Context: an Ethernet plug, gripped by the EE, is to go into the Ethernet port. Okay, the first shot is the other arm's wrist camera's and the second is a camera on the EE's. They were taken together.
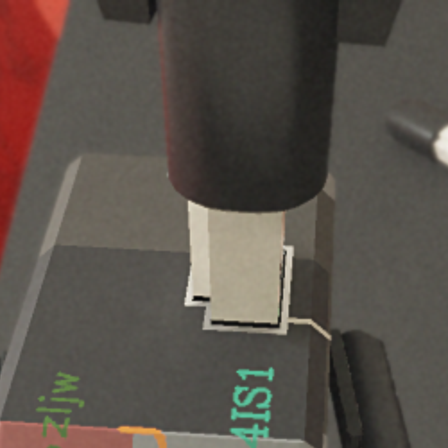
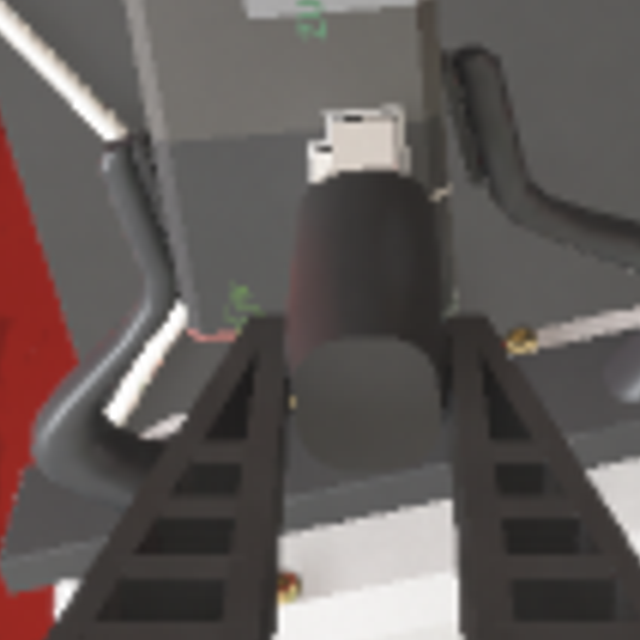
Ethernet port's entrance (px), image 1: x=249, y=286
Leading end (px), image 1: x=248, y=283
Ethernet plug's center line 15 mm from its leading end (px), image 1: x=249, y=160
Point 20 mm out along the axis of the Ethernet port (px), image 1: x=251, y=115
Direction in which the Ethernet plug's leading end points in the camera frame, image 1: [-0.01, 0.63, 0.78]
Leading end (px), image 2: x=368, y=167
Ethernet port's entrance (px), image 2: x=369, y=165
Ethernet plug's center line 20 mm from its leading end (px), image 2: x=367, y=264
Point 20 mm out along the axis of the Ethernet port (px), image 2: x=369, y=260
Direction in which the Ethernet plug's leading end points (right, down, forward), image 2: [0.00, -0.57, 0.82]
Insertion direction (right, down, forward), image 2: [0.00, -0.56, 0.83]
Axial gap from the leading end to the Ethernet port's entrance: 0 mm
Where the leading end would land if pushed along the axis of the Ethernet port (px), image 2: x=368, y=166
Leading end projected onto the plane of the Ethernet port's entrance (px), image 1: x=248, y=286
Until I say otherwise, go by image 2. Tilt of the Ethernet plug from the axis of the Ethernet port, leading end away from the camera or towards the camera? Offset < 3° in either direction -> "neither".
neither
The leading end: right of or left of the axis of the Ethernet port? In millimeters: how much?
0 mm
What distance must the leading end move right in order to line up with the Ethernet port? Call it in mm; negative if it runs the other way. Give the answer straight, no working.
0
